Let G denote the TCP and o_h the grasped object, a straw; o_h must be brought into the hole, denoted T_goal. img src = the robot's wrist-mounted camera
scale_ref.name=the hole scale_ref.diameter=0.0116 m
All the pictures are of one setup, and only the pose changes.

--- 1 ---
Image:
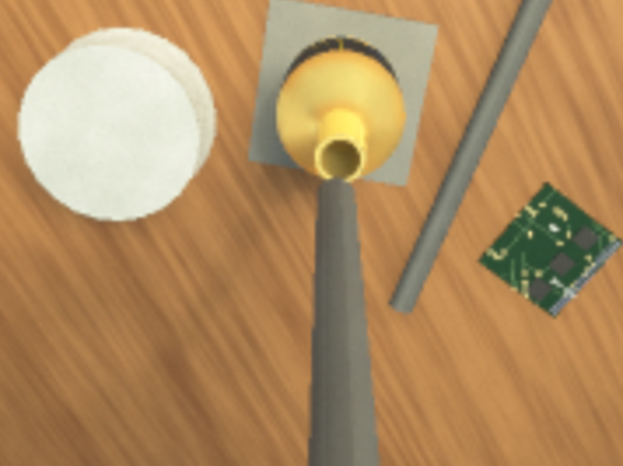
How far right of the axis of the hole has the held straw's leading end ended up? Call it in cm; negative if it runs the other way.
-0.11

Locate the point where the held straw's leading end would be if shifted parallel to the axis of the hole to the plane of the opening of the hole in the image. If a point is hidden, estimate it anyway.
[336, 171]

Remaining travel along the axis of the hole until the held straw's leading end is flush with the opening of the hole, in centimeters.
Hard to tell from this far: roughly 1.10 to 3.70 cm. A closer look would settle it.

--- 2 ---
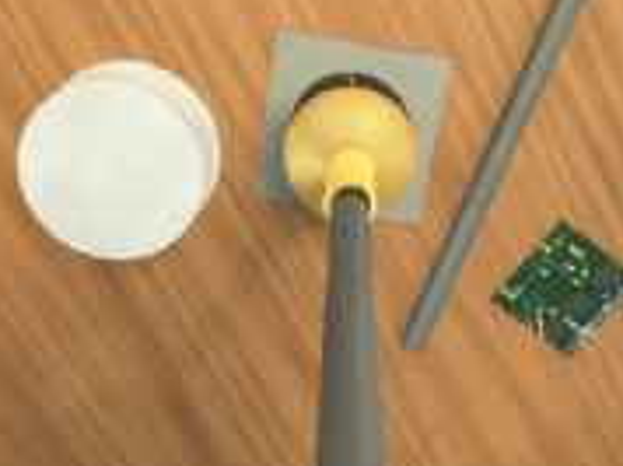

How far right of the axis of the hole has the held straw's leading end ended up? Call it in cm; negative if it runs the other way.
0.00

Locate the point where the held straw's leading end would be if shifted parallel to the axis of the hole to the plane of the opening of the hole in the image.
[350, 205]

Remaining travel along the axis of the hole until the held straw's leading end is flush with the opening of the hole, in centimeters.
Hard to tell from this far: roughly 0.00 to 2.20 cm. A closer look would settle it.

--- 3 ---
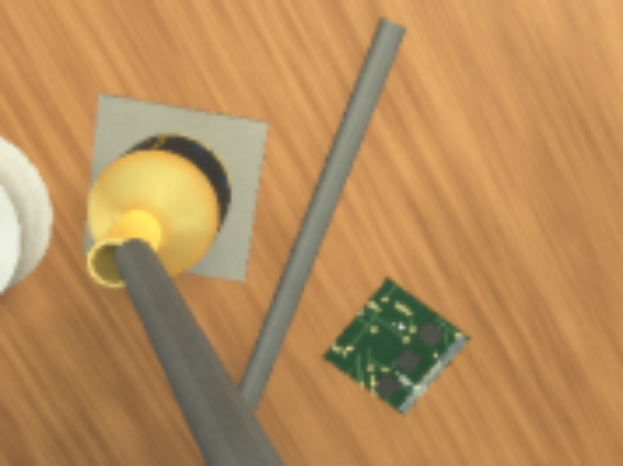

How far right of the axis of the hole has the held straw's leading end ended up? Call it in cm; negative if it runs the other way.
+1.13

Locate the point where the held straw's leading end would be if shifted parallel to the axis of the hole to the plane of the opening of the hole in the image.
[151, 235]

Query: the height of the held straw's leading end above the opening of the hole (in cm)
2.06

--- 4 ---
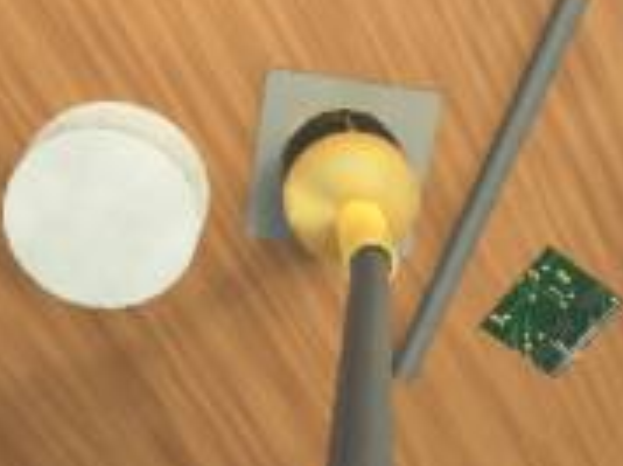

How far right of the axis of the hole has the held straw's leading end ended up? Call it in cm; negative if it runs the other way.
-0.04

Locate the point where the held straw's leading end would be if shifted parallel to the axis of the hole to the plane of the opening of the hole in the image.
[369, 264]

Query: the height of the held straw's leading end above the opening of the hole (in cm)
0.17

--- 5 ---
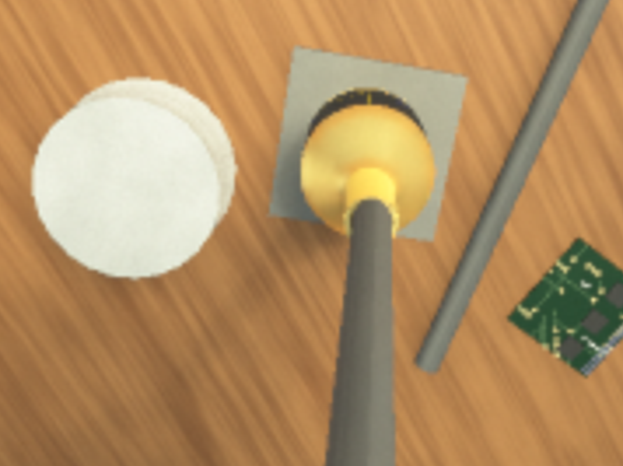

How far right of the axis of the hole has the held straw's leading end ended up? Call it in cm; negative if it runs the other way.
+0.03

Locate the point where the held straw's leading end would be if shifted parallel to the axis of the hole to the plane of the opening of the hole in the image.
[371, 212]

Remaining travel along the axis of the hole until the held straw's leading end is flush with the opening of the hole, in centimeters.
Hard to tell from this far: roughly 0.00 to 1.80 cm. A closer look would settle it.
